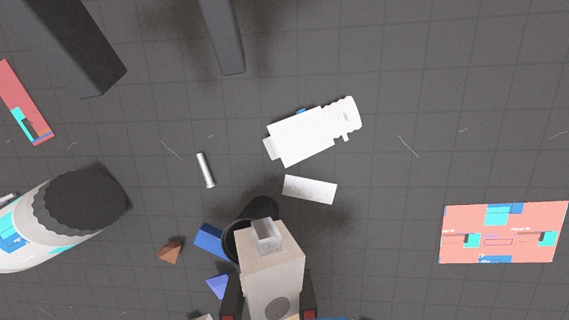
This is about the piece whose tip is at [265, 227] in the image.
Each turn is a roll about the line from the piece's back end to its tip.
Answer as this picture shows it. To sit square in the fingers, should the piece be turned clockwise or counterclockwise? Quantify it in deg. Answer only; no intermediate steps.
19 degrees clockwise
